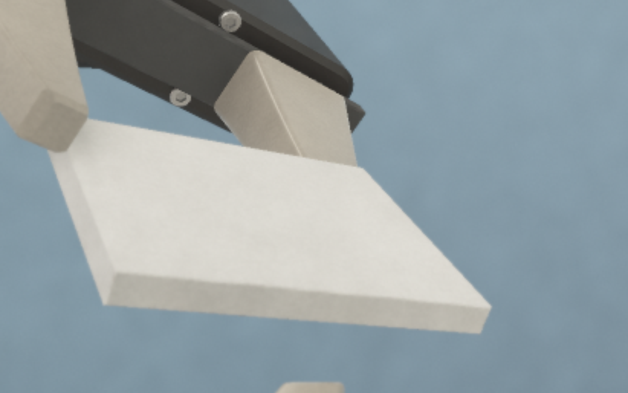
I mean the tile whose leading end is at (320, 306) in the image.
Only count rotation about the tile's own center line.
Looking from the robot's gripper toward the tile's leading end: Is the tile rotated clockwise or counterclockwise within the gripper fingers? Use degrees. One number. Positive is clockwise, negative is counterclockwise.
+15
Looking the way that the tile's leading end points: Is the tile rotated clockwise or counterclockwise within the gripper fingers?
Clockwise
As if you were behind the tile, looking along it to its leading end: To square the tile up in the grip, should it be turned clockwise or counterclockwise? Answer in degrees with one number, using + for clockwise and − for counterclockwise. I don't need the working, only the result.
-15
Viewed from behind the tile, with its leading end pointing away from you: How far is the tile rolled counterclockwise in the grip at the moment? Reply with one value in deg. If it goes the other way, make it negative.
-15
